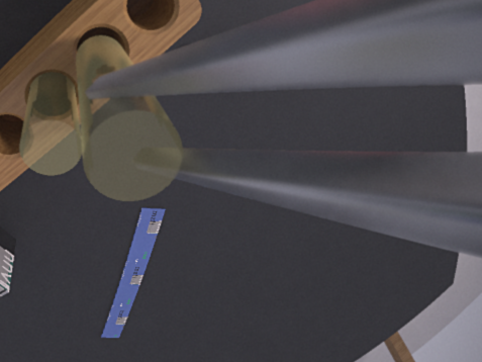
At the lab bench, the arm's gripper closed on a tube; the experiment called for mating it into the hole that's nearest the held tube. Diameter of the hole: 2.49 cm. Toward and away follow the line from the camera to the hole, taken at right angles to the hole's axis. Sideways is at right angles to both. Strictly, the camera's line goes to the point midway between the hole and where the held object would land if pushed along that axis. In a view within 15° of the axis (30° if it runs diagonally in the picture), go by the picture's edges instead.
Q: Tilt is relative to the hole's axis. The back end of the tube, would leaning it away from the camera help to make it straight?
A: Yes

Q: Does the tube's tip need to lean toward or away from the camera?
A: It needs to lean toward the camera.

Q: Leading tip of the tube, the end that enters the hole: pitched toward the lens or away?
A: Away

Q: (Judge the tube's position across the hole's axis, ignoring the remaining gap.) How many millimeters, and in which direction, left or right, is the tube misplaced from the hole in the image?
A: 1.9 mm, left

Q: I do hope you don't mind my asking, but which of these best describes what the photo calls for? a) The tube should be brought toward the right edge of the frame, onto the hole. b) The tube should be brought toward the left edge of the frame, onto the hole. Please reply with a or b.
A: a

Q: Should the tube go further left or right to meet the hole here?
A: right

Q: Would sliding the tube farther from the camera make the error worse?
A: Yes

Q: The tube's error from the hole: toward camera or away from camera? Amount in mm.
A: Away from camera, 1.7 mm.
